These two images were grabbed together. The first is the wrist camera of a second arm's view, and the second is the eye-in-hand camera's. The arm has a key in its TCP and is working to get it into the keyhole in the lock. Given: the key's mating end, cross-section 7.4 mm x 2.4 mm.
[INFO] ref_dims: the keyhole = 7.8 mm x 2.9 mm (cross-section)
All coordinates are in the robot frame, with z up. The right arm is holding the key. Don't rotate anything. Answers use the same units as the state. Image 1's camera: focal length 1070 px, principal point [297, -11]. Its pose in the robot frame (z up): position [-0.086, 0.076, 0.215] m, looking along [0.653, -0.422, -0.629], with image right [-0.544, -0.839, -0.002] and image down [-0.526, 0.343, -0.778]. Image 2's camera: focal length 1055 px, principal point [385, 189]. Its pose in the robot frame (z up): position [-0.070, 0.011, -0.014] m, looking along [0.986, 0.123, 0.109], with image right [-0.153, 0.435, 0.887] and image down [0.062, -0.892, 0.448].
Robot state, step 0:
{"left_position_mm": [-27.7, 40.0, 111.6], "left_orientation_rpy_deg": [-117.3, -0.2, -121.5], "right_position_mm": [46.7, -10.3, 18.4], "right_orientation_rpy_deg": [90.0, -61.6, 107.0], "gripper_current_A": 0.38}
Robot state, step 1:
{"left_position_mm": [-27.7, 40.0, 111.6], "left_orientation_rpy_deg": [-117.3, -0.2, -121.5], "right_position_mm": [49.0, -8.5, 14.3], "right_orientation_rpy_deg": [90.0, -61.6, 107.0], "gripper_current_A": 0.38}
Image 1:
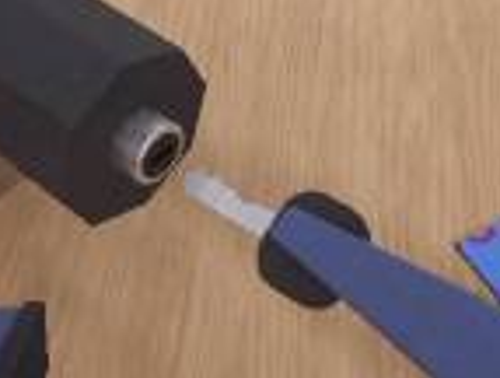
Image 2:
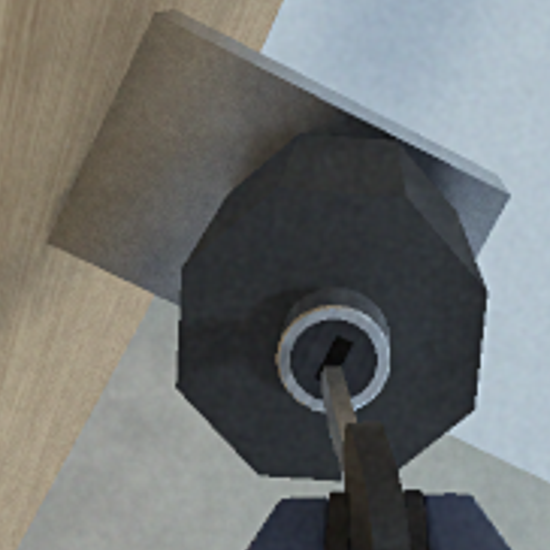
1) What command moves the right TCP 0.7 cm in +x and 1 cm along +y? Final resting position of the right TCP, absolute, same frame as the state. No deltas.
[56.0, 1.5, 14.3]
